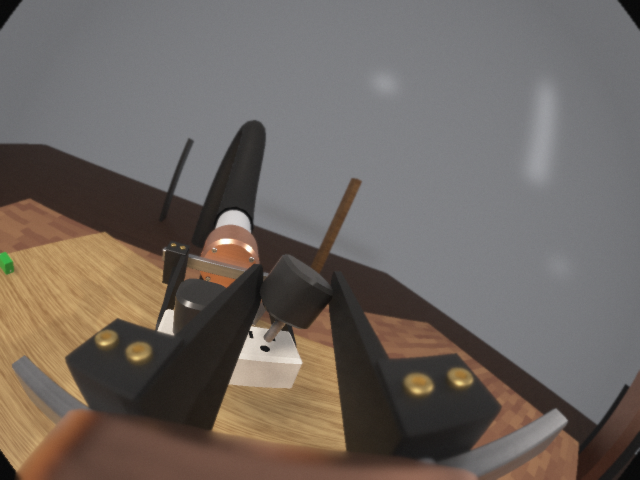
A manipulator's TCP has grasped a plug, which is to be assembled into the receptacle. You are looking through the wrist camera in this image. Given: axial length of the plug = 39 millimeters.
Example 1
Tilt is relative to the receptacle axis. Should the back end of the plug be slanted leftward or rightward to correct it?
It should be slanted leftward.
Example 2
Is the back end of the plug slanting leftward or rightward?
It slants rightward.
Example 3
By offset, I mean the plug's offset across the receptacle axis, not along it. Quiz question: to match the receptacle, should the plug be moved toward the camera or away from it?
Away from it
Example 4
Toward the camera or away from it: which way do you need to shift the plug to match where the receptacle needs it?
Away
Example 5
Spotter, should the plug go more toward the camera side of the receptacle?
No
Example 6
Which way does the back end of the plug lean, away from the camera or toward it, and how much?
Away from the camera, 5 degrees.
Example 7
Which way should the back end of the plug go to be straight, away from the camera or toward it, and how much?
Toward the camera, 5 degrees.
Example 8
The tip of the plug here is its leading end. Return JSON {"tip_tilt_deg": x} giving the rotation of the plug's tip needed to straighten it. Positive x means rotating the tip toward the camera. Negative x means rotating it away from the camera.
{"tip_tilt_deg": -5}
